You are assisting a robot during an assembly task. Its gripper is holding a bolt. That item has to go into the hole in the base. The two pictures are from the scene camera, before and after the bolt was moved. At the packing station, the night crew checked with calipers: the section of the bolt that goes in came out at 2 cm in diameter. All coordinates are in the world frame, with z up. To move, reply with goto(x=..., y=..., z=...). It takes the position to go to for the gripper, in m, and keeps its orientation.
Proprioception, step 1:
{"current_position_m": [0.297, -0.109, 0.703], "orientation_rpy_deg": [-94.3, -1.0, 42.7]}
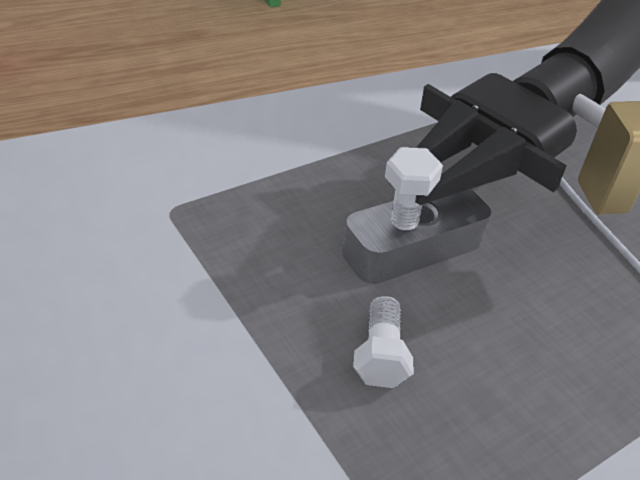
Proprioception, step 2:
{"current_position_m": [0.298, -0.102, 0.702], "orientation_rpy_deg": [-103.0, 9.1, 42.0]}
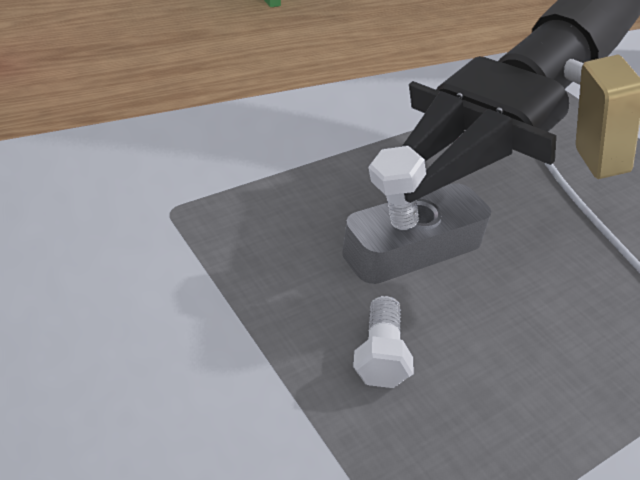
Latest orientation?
[-103.0, 9.1, 42.0]
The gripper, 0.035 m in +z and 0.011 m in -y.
goto(x=0.298, y=-0.113, z=0.737)
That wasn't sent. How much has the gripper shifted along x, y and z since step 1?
[0.001, 0.007, -0.001]
